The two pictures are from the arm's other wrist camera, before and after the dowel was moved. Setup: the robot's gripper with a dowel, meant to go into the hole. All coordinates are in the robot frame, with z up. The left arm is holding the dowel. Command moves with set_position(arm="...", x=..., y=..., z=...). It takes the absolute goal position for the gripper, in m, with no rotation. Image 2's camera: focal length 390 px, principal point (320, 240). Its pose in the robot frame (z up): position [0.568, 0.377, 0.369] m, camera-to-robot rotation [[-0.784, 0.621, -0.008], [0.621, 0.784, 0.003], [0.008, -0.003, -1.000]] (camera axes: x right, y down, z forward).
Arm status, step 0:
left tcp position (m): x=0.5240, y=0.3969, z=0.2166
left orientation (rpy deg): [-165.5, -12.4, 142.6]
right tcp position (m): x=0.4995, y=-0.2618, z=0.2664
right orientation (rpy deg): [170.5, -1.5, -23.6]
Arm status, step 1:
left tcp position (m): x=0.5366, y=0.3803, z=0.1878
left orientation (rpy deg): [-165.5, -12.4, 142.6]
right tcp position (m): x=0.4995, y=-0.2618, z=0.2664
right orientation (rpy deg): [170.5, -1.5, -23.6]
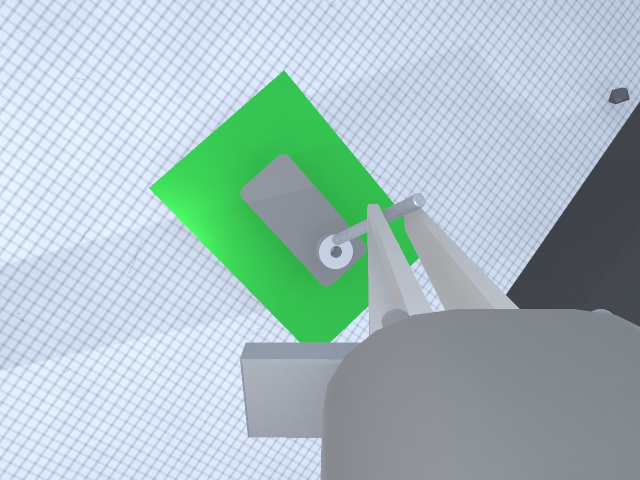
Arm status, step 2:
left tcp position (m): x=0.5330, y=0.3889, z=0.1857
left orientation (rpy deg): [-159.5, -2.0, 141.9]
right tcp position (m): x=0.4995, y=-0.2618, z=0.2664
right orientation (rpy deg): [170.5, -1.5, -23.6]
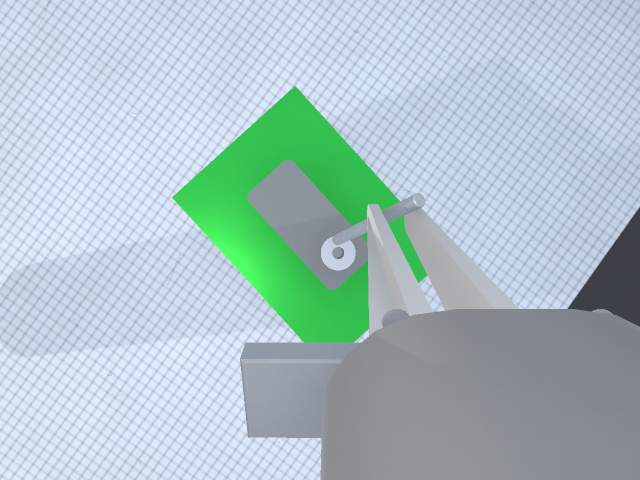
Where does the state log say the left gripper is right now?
x=0.5330, y=0.3889, z=0.1857

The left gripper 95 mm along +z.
set_position(arm="left", x=0.5330, y=0.3889, z=0.2807)

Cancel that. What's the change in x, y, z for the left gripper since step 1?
x=-0.0036, y=0.0086, z=-0.0021
